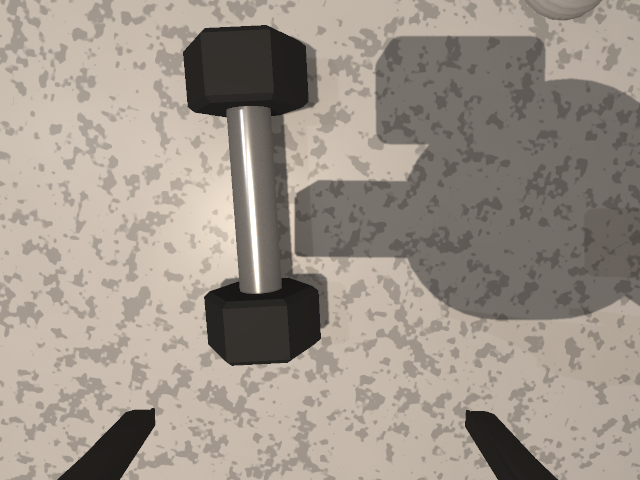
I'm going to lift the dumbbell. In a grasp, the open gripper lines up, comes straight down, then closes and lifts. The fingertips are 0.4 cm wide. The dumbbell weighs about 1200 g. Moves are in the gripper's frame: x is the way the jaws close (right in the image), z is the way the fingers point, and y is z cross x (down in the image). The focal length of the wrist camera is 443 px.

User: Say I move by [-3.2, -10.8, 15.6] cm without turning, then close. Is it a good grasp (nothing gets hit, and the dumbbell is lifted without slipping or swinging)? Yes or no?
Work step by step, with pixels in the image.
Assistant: Open fingertips: [191, 75] and [319, 77]
Their height above the table: 3.0 cm
Way in: a finger hits the dumbbell at [188, 69].
Answer: No

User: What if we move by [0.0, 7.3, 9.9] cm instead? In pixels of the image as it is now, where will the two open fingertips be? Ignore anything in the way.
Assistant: [236, 451] and [384, 452]

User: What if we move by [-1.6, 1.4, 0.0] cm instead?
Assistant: [84, 473] and [390, 474]
